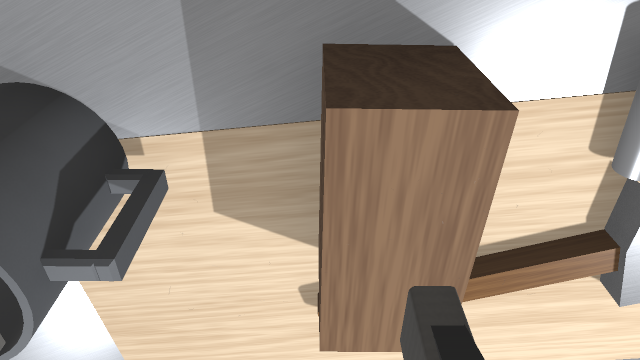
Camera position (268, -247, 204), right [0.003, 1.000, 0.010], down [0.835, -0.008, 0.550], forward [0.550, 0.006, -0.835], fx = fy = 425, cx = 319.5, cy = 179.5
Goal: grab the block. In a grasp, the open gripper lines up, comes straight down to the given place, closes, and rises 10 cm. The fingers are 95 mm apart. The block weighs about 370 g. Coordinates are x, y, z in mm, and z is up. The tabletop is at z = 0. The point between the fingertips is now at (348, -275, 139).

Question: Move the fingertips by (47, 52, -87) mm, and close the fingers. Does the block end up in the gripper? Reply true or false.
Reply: true

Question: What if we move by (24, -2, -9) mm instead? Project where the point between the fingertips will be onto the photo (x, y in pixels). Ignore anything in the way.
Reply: (211, 345)

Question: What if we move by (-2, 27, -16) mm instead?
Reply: (315, 257)

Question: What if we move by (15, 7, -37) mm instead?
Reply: (255, 252)

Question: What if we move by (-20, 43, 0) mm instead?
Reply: (391, 248)
